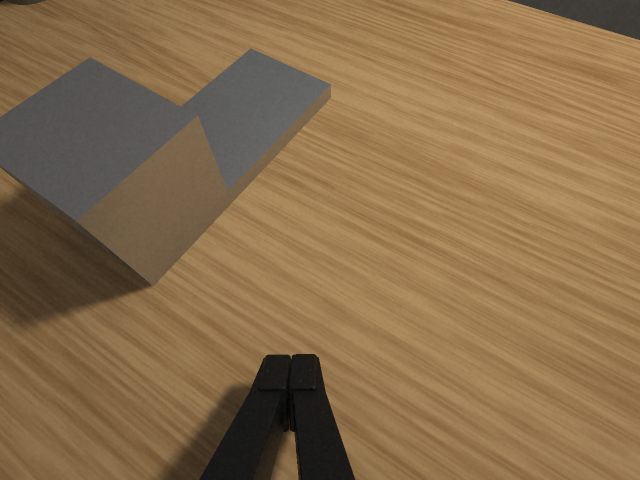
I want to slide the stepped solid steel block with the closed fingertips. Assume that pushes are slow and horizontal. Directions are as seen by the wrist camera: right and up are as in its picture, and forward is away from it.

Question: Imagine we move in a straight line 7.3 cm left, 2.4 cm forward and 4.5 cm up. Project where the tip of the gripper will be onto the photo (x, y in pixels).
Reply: [117, 240]

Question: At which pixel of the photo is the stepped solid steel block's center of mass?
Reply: [155, 160]

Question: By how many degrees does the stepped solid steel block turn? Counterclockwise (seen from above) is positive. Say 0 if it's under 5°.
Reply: -18
